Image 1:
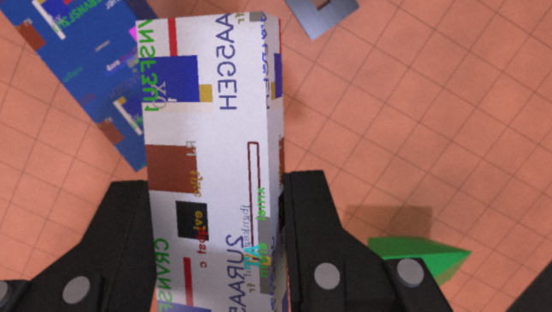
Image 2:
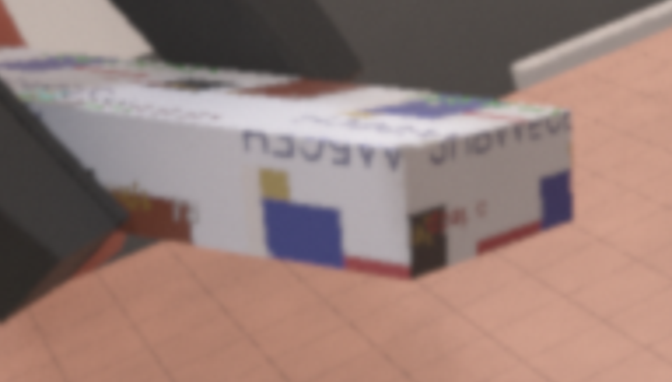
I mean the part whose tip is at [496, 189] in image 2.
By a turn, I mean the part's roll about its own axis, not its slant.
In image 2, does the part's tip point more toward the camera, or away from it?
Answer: toward
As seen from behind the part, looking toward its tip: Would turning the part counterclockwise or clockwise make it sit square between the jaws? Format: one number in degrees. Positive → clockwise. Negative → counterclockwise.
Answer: 16
